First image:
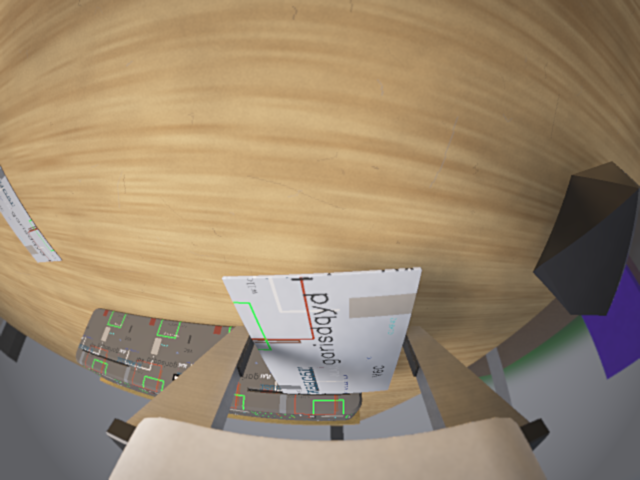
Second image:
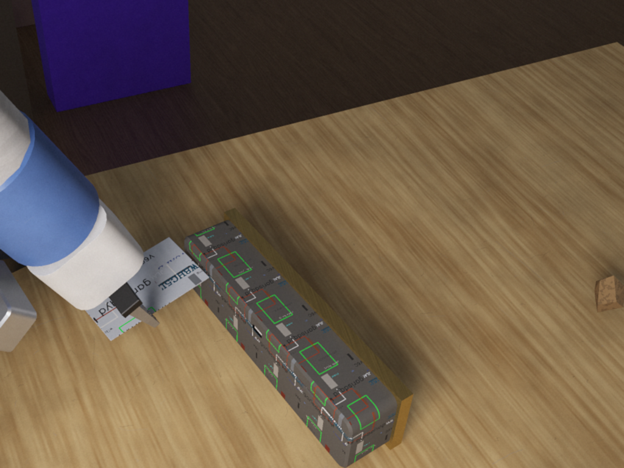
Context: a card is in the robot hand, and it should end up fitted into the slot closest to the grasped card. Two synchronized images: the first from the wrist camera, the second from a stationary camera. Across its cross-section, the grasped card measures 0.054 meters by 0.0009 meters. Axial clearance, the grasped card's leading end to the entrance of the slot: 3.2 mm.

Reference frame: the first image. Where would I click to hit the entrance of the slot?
[298, 392]
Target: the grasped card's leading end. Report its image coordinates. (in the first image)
[335, 392]
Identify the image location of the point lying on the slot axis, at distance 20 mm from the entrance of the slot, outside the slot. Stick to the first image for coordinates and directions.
[293, 384]
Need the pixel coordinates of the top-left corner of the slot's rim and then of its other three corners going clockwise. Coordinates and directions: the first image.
[250, 388], [347, 391], [348, 393], [250, 390]
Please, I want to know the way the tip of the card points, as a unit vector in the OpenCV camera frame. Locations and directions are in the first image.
[0.07, 0.80, 0.59]
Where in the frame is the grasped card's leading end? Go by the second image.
[188, 256]
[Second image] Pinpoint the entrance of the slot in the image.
[205, 271]
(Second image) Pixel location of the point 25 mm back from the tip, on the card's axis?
[161, 273]
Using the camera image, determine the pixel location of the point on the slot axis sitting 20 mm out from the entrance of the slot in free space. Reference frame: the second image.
[182, 281]
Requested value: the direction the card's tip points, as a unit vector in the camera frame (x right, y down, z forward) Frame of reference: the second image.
[0.76, -0.50, 0.41]
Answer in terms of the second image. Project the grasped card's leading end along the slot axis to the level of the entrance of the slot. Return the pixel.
[192, 255]
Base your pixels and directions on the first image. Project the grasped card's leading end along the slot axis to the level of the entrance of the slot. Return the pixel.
[335, 394]
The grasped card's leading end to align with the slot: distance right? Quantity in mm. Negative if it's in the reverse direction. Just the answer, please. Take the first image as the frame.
-19.6
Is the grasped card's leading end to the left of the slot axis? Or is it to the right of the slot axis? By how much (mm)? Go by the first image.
19.6 mm right
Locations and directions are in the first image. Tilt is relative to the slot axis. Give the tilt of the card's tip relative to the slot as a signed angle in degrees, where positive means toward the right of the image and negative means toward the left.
+4°
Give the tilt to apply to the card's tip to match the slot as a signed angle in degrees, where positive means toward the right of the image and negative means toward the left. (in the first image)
-4°
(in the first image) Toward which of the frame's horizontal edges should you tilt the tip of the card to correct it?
Toward the top edge
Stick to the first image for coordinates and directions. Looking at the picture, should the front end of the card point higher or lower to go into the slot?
higher
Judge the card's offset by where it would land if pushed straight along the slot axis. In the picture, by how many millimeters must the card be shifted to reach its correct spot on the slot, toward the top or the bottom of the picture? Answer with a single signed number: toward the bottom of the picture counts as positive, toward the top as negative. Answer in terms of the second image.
+15.1 mm
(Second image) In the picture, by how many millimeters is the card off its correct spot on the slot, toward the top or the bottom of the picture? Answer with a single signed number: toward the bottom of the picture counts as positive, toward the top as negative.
-15.1 mm
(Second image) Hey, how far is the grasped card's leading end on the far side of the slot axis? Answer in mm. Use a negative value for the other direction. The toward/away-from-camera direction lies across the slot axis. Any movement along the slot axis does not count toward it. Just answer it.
12.5
